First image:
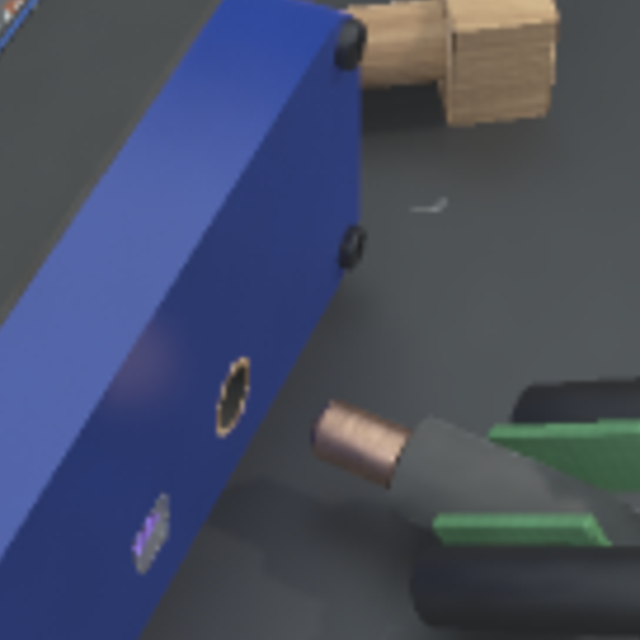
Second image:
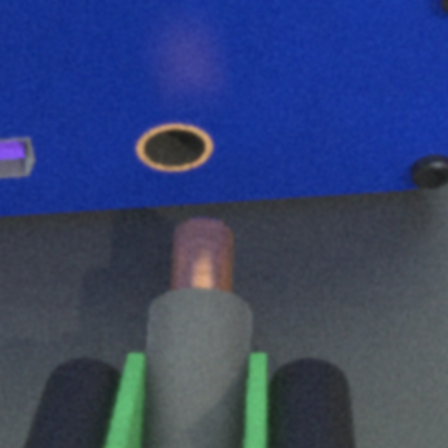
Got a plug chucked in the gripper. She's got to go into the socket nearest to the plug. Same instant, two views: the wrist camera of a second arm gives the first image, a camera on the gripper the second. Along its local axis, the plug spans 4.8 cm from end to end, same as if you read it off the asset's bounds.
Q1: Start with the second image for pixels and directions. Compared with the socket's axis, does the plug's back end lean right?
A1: No
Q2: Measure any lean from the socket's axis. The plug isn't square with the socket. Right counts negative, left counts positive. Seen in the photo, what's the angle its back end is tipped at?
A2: 5°
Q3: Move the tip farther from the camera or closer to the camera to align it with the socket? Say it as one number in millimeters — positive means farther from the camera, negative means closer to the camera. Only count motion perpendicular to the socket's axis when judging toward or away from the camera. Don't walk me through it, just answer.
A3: -4.6
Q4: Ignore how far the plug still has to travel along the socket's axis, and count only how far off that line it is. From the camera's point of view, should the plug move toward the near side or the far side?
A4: Toward the near side.
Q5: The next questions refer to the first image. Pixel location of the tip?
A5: (320, 425)
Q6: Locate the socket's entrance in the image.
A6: (233, 396)
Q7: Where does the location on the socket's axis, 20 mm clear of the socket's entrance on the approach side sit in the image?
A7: (370, 443)
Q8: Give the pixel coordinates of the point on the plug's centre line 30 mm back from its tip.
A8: (519, 511)
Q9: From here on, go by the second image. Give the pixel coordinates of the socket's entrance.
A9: (174, 148)
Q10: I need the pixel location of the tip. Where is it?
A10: (203, 228)
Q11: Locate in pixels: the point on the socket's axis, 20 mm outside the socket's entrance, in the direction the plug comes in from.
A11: (181, 265)
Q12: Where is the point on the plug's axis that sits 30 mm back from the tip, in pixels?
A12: (196, 420)
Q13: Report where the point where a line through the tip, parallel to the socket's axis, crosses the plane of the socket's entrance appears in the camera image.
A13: (199, 165)
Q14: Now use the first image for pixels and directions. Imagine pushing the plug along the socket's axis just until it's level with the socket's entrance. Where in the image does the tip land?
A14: (245, 400)
